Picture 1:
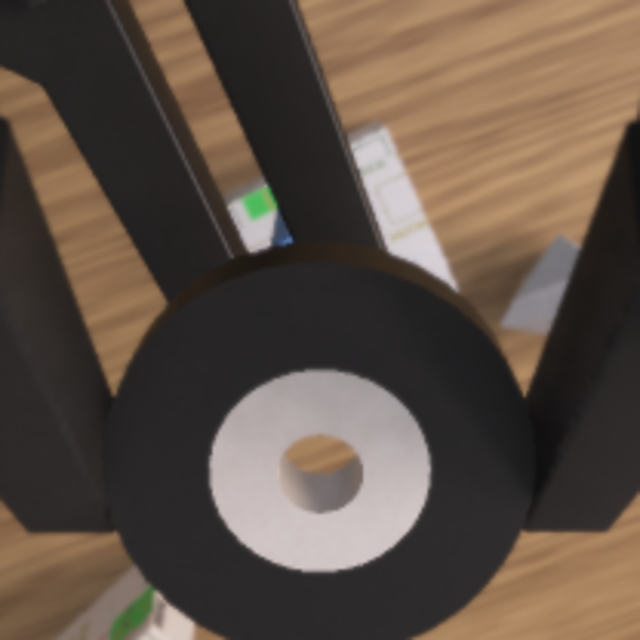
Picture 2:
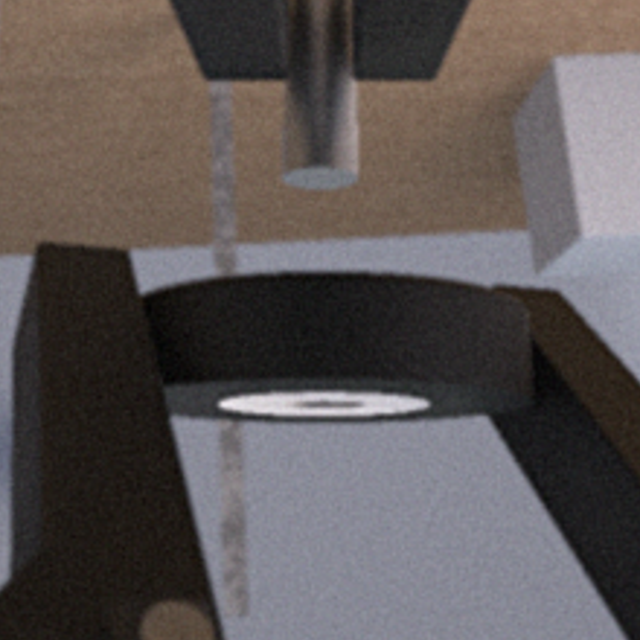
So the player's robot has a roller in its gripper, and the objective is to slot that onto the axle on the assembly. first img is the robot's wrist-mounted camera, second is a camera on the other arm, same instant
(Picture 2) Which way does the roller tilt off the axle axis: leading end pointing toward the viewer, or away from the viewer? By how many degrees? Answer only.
0°
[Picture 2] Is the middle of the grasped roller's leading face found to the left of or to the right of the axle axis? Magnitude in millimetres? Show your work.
Leading end at (324, 311), axle at (319, 178)
Gap along the axis ≈ 14.2 mm
Pushed straight on, it lands at (324, 185)
Its miss has a component of 4.1 px to the right
Scale that way ≈ 8.78 px/mm
Offset = 4.1 / 8.78 = 0.5 mm
So: 0.5 mm right
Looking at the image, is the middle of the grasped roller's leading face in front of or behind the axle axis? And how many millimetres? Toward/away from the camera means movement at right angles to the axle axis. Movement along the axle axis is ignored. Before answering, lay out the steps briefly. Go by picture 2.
Picture 2: leading end at (324, 311), axle at (319, 178)
Picture 1: leading end at (320, 437), axle at (307, 374)
Let g be the gap along the axis, d the offset away from picture 2's camera, and s the offset to the right in picture 2
s ≈ 0.5 mm
In picture 2 it looks 14.4 mm out along the axis: 0.96 g + 0.29 d = 14.4
In picture 1 it looks 6.8 mm out along the axis: 0.33 g + 0.85 d - 0.41 s = 6.8
Solving: g = 14.2 mm, d = 2.7 mm
So: 2.7 mm behind
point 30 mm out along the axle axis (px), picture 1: (304, 478)
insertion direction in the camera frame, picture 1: [-0.03, -0.38, 0.93]
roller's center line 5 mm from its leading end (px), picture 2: (324, 358)
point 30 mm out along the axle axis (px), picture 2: (319, 463)
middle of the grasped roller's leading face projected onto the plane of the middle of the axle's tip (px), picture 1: (320, 392)
